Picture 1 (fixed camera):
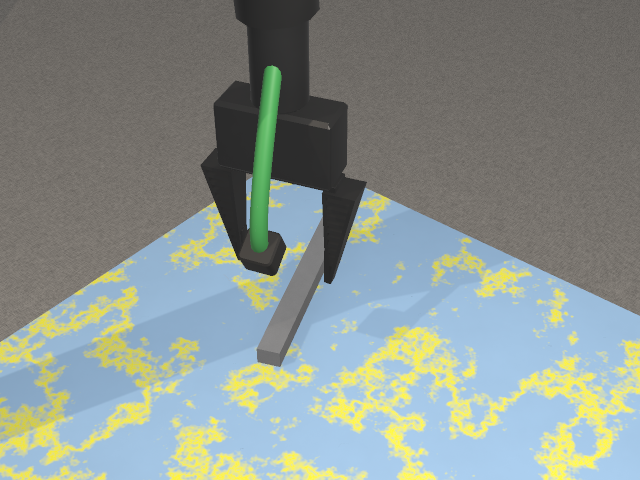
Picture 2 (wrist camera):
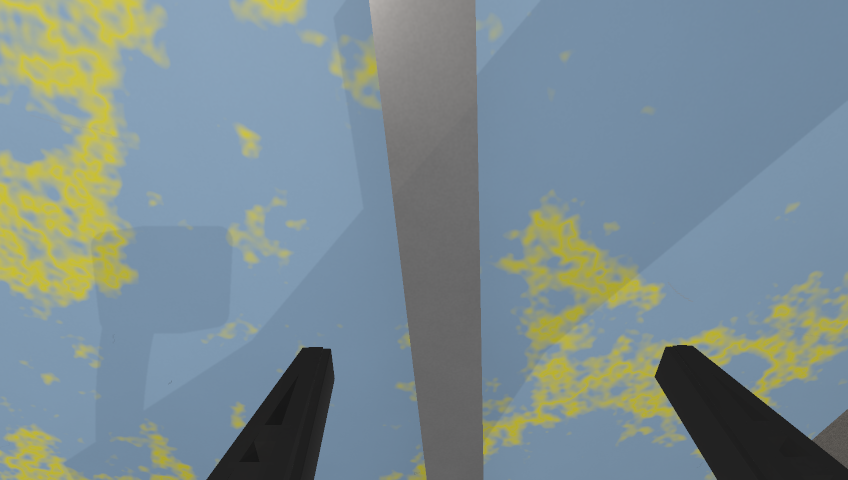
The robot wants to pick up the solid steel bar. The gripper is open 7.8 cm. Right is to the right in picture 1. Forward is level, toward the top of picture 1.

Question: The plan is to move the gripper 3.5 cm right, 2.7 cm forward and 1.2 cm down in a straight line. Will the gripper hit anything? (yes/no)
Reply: no
